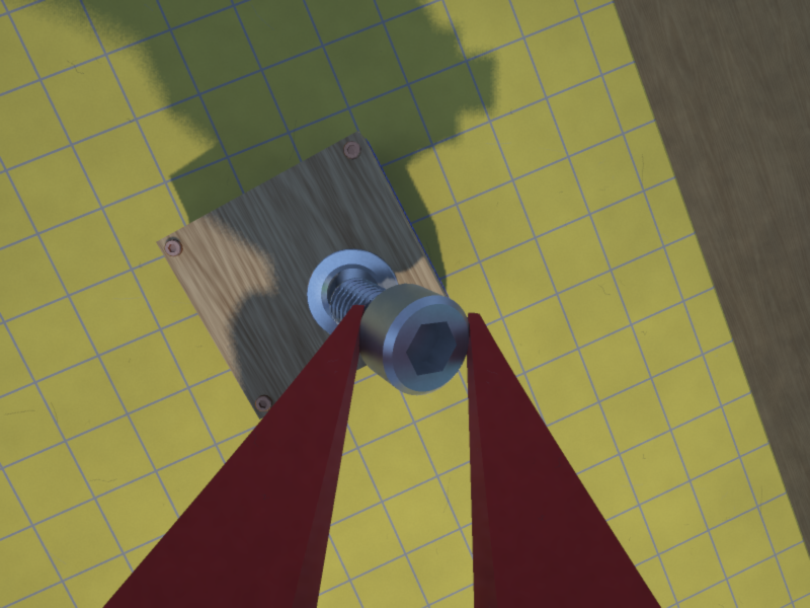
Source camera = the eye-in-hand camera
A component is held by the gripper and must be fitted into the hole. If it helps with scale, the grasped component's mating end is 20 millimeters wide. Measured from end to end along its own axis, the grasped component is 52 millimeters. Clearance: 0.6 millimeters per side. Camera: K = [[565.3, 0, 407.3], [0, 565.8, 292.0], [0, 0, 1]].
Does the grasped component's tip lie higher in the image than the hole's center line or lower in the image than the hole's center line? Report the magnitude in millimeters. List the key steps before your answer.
Tip at [353, 302], hole at [352, 295]
Gap along the axis ≈ 14.2 mm
Pushed straight in, it lands at [357, 296]
Its miss has a component of 1.0 px down in the image
Scale that way ≈ 2.51 px/mm
Offset = 1.0 / 2.51 = 0.4 mm
Answer: Lower, 0.4 mm
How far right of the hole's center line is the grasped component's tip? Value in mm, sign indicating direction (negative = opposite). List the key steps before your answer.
Tip at [353, 302], hole at [352, 295]
Gap along the axis ≈ 14.2 mm
Pushed straight in, it lands at [357, 296]
Its miss has a component of 4.7 px right
Scale that way ≈ 2.53 px/mm
Offset = 4.7 / 2.53 = 1.9 mm
Answer: 1.9
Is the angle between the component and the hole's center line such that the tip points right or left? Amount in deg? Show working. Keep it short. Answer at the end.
Tip at [353, 302]
50 mm back along its center line: [427, 345]
If it were straight, that would be at [331, 333]
The difference has a component of 94.0 px right
At about 3.46 px/mm, that's 94.0 / 3.46 = 27.2 mm
Its tail end leans asin(27.2 / 50) = 33° that way, so its tip points left
Answer: Left, 33°
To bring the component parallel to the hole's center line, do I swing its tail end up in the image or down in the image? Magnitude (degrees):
Up, 6°
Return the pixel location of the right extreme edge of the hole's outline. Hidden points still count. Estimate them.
[379, 295]
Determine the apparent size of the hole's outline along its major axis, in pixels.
54 px
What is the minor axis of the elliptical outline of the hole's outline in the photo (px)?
53 px
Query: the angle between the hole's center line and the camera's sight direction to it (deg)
11°
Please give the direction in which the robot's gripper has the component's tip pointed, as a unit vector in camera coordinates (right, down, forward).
[-0.52, -0.24, 0.82]
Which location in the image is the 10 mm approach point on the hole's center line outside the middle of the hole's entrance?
[349, 299]
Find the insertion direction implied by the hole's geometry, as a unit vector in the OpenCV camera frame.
[0.03, -0.15, 0.99]
